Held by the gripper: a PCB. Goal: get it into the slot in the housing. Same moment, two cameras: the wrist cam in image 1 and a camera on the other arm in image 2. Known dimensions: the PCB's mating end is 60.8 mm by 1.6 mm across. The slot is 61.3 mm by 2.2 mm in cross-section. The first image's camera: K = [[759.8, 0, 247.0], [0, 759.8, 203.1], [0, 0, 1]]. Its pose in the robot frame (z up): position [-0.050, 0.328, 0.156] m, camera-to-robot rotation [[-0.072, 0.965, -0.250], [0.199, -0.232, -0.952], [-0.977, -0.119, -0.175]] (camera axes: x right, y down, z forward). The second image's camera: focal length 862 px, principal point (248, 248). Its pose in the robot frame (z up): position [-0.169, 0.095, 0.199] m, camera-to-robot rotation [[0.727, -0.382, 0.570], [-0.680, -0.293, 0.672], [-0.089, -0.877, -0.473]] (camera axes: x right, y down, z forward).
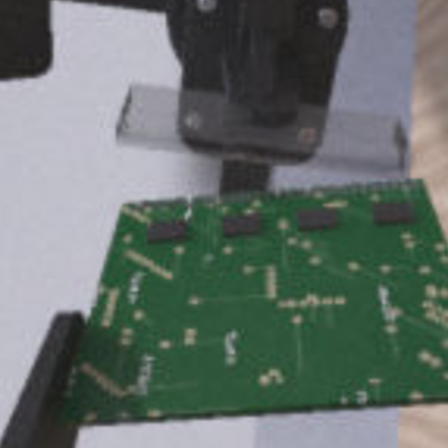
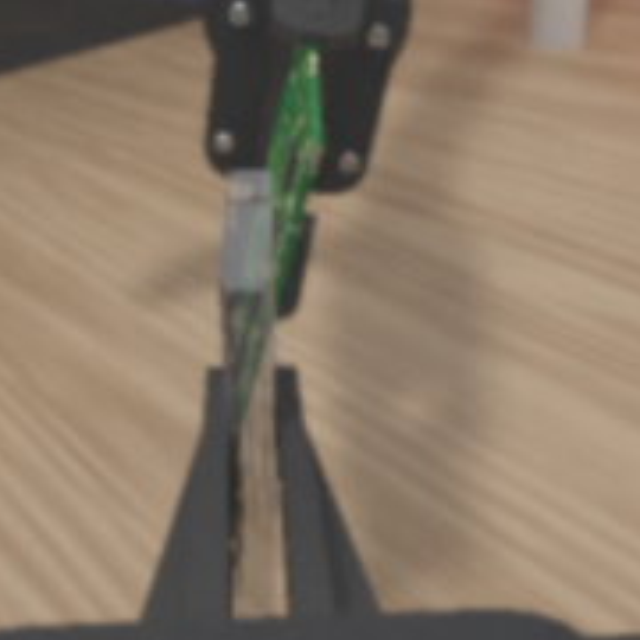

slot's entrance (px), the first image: (265, 153)
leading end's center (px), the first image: (271, 193)
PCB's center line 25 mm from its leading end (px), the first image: (273, 265)
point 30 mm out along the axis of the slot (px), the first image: (267, 227)
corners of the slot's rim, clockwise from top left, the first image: (126, 131), (403, 165), (401, 173), (125, 140)
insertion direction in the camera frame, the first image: [0.01, -0.51, 0.86]
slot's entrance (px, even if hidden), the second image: (256, 361)
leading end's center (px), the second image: (271, 310)
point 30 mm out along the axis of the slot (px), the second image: (261, 247)
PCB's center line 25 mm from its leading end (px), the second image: (273, 226)
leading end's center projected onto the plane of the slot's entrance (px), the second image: (270, 367)
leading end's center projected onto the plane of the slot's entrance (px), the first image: (270, 161)

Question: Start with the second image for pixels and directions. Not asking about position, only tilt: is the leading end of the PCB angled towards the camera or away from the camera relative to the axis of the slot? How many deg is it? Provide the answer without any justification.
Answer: 0°

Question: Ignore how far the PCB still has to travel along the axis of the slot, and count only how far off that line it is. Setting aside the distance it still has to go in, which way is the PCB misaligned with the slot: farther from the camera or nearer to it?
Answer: Farther

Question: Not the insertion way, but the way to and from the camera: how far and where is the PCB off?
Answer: 1 mm too far from the camera

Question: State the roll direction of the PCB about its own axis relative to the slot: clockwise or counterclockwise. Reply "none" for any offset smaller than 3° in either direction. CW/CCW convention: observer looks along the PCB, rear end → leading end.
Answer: counterclockwise

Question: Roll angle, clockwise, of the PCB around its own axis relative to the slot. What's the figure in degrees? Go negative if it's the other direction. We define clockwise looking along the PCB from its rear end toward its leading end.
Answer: -13

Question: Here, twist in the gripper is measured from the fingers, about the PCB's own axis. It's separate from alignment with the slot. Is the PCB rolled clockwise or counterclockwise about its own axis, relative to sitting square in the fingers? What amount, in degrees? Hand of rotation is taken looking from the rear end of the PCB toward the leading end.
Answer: 4° counterclockwise

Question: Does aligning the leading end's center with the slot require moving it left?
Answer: yes
